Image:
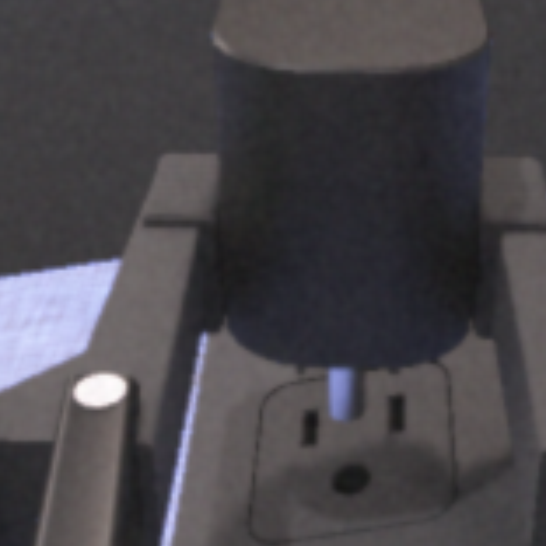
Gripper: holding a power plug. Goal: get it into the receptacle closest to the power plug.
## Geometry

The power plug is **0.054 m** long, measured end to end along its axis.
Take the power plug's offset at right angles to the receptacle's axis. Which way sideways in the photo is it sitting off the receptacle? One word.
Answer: right
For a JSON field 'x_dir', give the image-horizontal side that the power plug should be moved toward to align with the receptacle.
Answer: left
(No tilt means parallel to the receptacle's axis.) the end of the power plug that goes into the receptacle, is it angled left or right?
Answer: left
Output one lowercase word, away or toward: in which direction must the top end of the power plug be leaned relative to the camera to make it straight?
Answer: toward
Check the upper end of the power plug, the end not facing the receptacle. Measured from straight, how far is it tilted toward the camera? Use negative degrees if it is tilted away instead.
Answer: -2°
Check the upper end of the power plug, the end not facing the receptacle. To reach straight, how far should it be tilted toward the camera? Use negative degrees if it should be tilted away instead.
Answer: 2°
